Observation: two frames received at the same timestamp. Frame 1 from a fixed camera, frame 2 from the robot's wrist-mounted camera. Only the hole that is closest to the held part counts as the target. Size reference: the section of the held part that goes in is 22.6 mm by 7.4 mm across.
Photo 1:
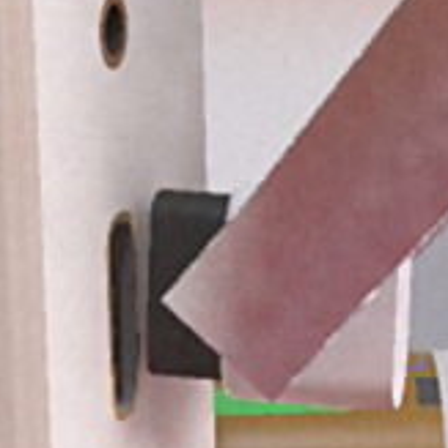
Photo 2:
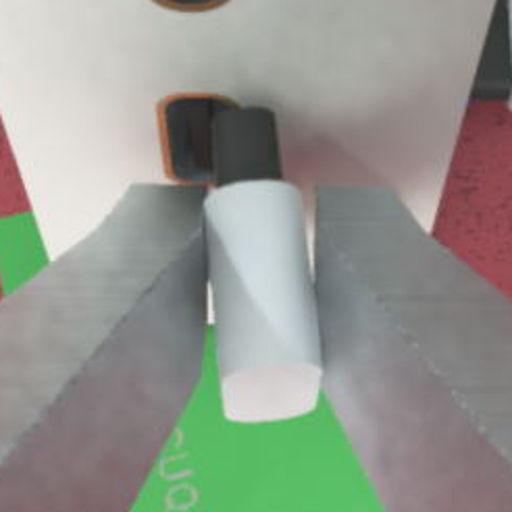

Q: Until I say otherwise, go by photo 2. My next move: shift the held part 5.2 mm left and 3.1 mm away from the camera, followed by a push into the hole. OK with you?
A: No. Swing the held part's tail end 7° left and 3° toward the camera, pivoting on its leading end. Then make that move, and guide it straight in.
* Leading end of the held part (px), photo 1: (154, 281)
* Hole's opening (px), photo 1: (123, 315)
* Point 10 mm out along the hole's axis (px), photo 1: (203, 320)
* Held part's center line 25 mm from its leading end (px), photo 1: (361, 298)
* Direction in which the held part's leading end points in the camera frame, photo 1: [-0.98, -0.07, 0.19]
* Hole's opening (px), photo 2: (200, 142)
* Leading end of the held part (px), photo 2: (243, 147)
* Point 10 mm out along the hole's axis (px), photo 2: (197, 217)
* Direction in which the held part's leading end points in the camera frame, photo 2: [-0.10, -0.88, 0.47]
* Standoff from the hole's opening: 2.1 mm
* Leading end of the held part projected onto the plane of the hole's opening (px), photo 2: (243, 131)
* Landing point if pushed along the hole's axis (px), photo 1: (138, 280)
